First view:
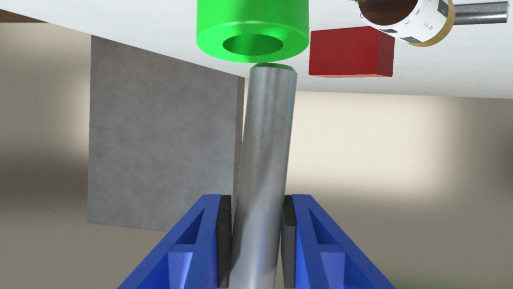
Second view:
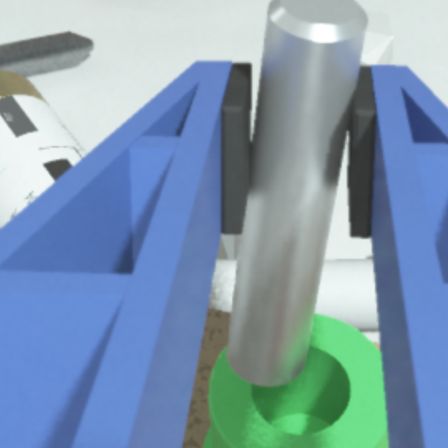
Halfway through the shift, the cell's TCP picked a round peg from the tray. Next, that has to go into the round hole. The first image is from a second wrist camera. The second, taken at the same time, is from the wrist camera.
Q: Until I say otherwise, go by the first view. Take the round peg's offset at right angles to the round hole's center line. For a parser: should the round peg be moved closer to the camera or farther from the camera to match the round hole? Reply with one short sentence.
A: It should be moved closer to the camera.
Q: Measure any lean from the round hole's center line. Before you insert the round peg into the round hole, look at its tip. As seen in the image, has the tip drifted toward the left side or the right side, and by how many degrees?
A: The right side, 6 degrees
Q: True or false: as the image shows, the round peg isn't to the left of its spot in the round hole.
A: True
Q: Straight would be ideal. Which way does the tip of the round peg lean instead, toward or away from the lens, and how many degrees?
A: Toward the lens, 9°
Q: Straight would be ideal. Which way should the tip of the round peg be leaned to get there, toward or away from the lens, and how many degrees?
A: Away from the lens, 9°
